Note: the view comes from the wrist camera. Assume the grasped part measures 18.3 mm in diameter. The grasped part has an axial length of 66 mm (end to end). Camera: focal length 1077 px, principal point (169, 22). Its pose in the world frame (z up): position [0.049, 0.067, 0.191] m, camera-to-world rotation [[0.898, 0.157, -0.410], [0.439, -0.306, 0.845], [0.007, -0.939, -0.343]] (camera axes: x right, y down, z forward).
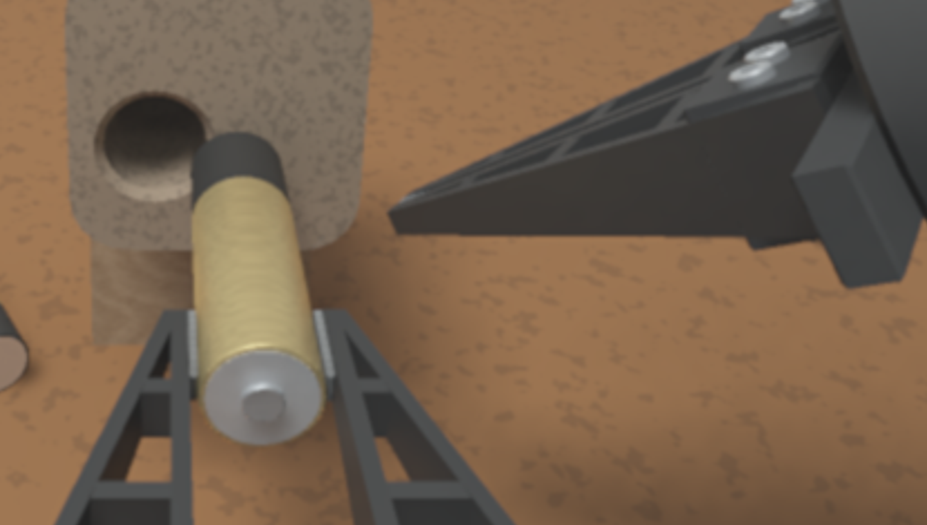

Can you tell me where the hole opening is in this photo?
(155, 147)

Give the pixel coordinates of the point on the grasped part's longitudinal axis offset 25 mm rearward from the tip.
(244, 241)

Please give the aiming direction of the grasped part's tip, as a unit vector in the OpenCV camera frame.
[0.00, -0.37, 0.93]

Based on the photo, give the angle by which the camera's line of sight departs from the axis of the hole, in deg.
27

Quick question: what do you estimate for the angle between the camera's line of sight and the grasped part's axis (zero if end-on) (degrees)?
30

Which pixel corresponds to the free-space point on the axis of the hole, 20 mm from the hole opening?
(154, 197)

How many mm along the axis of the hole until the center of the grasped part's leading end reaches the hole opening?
0.4 mm

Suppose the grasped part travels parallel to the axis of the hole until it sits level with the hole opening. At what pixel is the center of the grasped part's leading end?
(236, 170)

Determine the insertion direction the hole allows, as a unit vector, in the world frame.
[-0.44, 0.90, 0.00]

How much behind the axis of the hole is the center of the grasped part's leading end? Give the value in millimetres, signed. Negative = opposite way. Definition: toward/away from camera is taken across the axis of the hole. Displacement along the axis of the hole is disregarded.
6.0

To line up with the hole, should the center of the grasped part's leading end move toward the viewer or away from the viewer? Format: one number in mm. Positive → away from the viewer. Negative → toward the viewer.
-6.0

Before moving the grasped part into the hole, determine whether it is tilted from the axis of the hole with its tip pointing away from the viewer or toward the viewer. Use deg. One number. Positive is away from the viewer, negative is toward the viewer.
-1

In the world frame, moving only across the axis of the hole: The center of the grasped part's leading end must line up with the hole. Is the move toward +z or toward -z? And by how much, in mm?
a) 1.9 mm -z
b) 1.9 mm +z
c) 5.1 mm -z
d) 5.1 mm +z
d

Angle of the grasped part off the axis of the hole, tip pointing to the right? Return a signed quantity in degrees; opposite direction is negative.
0

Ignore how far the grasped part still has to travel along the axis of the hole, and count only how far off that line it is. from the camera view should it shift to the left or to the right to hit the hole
to the left

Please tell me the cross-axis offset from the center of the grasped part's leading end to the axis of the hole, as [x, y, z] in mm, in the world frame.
[-14.4, -7.1, 5.1]
